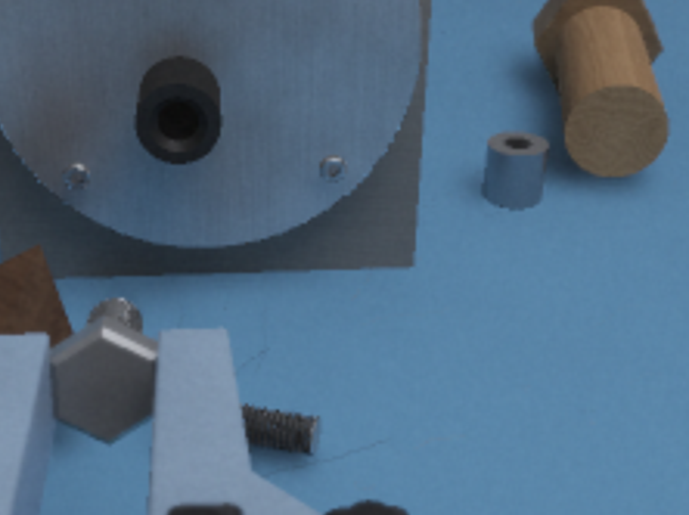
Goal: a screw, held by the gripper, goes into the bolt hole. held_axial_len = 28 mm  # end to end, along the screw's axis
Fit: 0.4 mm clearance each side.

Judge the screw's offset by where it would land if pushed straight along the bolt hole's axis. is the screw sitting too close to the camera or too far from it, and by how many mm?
too close to the camera, 5.5 mm
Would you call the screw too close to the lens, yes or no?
Yes
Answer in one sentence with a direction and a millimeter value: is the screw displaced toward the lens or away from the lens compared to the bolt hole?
It is displaced 5.5 mm toward the lens.
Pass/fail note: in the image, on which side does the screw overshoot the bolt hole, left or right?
Left
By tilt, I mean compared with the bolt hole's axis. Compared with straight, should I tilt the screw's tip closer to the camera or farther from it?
Closer to the camera.
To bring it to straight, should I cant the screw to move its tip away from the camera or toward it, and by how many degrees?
Tip toward the camera, 18°
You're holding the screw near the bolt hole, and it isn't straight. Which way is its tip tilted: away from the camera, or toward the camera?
away
